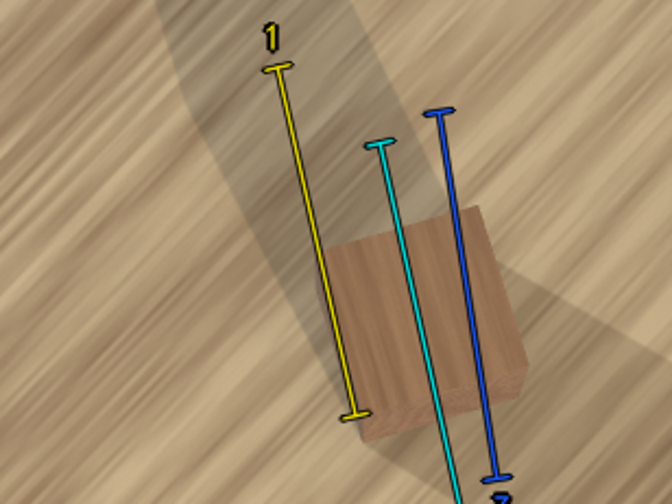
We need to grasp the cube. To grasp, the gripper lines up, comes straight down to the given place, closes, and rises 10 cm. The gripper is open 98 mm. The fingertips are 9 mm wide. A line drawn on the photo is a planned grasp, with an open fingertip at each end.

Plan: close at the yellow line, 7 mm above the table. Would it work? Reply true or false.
false
